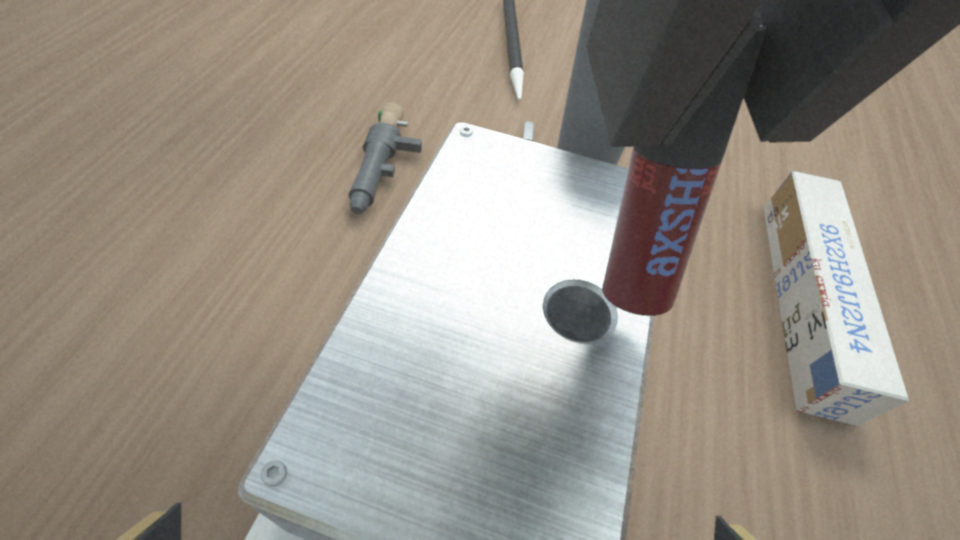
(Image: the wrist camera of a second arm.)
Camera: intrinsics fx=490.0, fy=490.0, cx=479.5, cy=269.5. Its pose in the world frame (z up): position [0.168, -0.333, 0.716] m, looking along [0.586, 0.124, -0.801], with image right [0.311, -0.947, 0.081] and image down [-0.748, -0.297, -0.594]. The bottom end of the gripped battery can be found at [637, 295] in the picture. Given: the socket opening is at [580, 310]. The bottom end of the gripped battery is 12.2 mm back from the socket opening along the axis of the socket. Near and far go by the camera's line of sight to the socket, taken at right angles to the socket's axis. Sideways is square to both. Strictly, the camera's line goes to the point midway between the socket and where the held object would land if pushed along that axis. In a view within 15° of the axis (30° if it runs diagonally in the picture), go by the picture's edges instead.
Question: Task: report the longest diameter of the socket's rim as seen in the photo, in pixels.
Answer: 68
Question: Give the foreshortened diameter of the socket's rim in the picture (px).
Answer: 54
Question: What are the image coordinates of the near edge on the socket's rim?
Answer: [566, 334]
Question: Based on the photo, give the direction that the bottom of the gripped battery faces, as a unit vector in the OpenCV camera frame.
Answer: [-0.04, 0.82, 0.57]
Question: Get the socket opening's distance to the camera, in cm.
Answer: 11.3 cm
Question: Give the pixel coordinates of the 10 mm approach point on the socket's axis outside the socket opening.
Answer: [591, 284]
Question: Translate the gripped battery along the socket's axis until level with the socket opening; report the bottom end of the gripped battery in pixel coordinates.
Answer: [618, 325]
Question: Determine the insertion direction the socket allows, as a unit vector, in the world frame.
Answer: [0.00, 0.00, -1.00]
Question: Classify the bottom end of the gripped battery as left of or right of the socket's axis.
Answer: Right
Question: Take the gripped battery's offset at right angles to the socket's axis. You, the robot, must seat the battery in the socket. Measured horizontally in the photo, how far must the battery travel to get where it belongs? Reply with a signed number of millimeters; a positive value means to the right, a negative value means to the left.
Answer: -8.9 mm
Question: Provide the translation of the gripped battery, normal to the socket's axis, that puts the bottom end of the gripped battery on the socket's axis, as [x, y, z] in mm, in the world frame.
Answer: [0.9, 8.9, 0.0]
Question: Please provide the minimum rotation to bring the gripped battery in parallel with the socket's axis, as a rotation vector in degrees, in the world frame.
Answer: [8, -17, 0]
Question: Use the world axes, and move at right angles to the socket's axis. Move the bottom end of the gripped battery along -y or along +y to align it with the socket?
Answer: +y
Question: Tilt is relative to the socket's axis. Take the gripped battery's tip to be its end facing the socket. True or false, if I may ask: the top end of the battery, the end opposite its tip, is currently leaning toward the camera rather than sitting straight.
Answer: False
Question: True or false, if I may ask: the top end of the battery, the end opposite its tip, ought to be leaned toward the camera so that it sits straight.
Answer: True
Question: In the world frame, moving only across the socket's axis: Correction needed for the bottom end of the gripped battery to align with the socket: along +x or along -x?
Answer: +x
